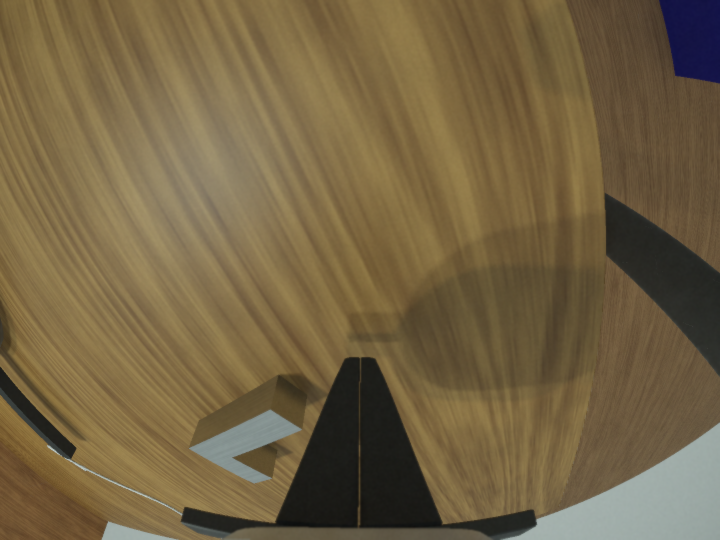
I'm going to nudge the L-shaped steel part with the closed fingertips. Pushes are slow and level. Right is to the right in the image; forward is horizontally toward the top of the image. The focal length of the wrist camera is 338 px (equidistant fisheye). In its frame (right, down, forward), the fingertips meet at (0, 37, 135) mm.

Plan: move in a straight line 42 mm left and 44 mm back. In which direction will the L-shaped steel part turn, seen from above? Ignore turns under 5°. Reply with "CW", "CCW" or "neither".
neither

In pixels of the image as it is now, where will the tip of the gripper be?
(277, 417)

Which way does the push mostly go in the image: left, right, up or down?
left

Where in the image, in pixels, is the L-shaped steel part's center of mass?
(243, 435)

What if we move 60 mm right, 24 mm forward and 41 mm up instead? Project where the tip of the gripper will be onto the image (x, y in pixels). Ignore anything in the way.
(554, 392)

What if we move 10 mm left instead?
(335, 360)

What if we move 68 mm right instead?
(515, 355)

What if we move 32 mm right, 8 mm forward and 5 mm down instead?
(438, 339)

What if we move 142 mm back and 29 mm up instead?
(359, 528)

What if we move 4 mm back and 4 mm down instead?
(360, 361)
